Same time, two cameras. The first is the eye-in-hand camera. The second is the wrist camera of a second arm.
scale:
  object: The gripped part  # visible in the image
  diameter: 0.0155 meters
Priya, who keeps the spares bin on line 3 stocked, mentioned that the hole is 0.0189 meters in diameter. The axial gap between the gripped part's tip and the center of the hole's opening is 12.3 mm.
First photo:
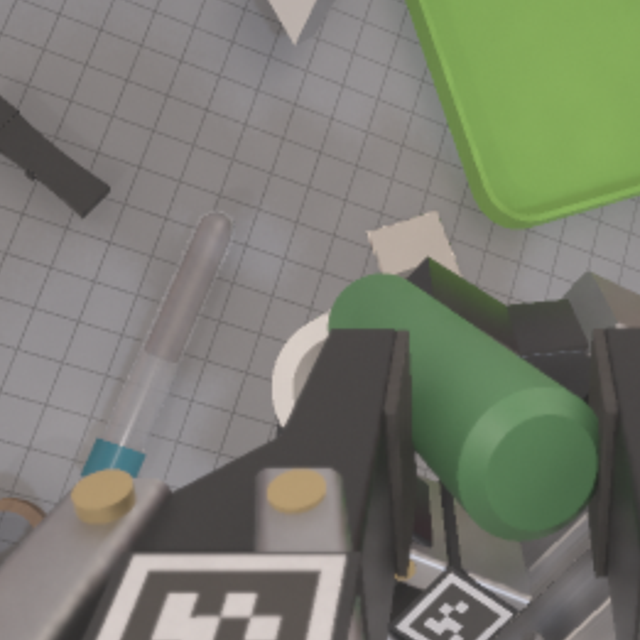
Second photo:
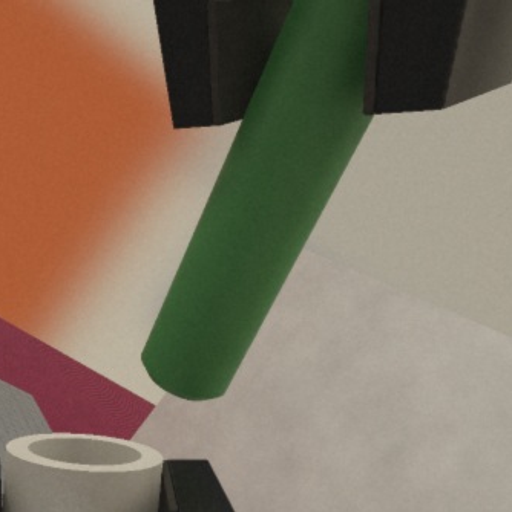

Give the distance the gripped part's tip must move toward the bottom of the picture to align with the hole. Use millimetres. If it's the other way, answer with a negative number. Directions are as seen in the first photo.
14

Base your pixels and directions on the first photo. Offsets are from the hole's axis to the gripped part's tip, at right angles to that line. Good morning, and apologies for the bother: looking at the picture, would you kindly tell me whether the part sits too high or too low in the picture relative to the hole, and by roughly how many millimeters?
Too high, by 14 mm

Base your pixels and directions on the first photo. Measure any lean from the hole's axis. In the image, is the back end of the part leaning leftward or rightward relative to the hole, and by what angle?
Rightward, 26.6°

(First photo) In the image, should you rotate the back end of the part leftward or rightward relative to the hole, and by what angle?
Leftward, 26.6°

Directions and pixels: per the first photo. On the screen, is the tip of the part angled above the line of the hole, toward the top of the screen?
Yes

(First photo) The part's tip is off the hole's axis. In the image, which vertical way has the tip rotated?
Up
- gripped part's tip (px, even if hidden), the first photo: [375, 321]
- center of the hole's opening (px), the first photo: [348, 391]
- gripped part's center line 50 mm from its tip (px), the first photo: [499, 433]
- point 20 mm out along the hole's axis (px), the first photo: [315, 423]
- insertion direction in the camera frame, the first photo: [0.09, -0.11, 0.99]
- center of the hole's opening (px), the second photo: [84, 450]
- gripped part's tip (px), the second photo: [179, 381]
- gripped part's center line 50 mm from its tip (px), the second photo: [333, 61]
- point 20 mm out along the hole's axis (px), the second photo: [94, 329]
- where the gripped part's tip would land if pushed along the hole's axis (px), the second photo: [171, 451]
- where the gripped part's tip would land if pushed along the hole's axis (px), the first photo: [391, 308]

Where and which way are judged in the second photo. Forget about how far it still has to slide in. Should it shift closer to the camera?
Yes
